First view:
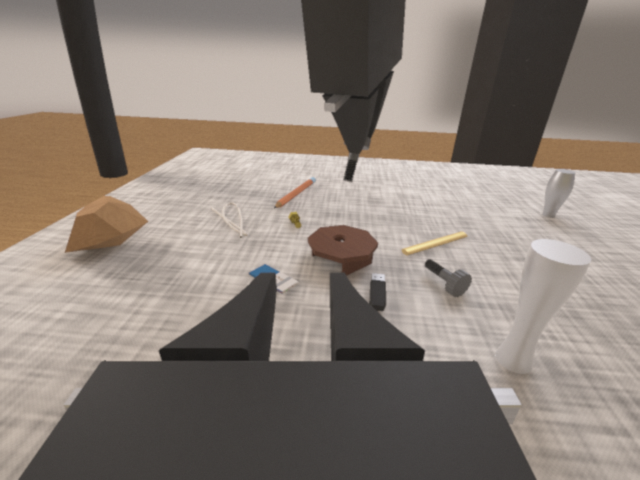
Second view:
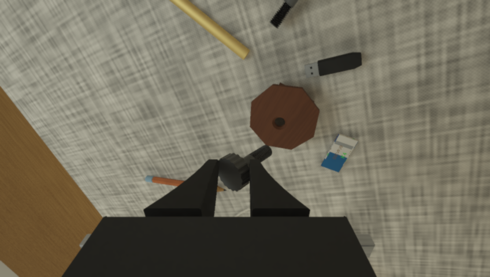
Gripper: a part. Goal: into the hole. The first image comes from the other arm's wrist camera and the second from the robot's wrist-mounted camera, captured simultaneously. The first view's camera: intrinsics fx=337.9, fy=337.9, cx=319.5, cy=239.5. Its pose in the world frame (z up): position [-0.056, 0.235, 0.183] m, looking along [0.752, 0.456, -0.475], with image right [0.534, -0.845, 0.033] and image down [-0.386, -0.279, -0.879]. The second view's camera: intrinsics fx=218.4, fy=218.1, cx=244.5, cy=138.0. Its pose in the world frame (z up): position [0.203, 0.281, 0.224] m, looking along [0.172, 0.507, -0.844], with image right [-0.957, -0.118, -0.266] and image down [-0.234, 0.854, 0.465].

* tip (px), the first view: [347, 181]
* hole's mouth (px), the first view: [339, 237]
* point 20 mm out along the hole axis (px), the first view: [341, 219]
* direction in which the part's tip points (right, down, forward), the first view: [-0.24, 0.97, 0.07]
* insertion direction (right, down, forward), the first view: [-0.03, 0.88, 0.48]
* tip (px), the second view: [267, 150]
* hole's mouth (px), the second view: [279, 123]
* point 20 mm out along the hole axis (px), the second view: [276, 131]
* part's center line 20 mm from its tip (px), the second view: [250, 161]
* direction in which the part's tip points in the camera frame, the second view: [0.67, -0.34, 0.66]
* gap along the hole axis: 59 mm
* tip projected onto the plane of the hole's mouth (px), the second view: [277, 120]
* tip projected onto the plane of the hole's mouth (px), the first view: [343, 237]
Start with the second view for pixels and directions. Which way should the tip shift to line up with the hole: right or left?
right
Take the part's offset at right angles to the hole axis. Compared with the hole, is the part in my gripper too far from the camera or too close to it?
It's too close to the camera.
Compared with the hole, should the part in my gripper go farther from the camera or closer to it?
It should go farther from the camera.
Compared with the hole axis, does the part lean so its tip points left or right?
right
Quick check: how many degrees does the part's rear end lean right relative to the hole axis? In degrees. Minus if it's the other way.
-26.0
